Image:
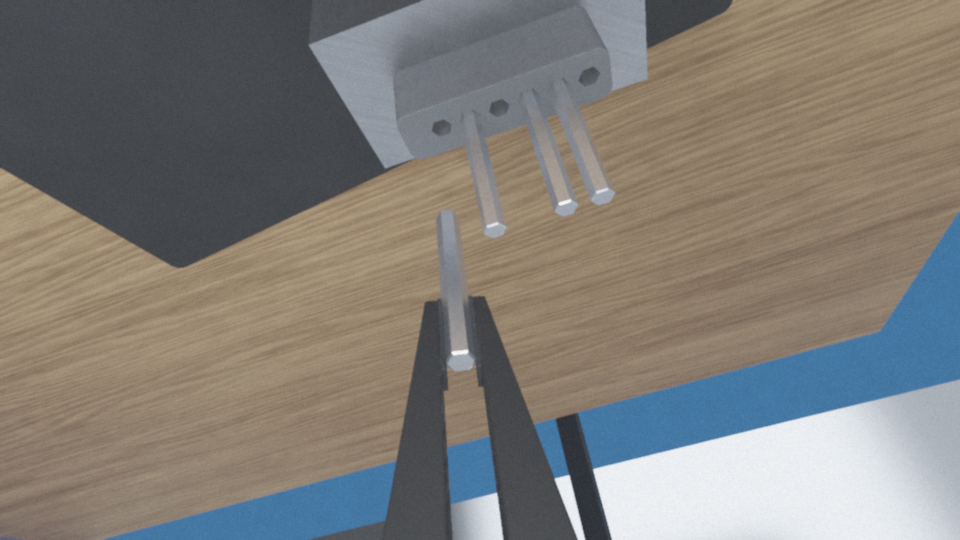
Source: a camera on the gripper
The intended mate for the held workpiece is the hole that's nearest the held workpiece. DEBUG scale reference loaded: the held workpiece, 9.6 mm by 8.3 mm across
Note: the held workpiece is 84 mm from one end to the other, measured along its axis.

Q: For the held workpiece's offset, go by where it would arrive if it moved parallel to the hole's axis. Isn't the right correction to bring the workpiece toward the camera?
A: Yes
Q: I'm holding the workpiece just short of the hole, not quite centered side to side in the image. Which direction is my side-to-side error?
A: Leftward.
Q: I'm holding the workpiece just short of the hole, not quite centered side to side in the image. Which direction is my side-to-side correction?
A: Rightward.
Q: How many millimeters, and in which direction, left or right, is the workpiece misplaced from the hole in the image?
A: 3.9 mm, left
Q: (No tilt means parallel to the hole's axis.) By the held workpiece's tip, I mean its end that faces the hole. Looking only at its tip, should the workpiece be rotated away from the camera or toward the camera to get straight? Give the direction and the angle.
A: Toward the camera, 17°
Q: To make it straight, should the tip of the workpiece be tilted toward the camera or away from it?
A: The tip should be tilted 17° toward the camera.
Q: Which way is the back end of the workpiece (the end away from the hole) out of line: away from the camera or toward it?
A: Toward it
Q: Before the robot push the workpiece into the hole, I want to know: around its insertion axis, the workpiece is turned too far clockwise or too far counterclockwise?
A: Too far clockwise
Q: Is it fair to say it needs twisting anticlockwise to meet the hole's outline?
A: Yes
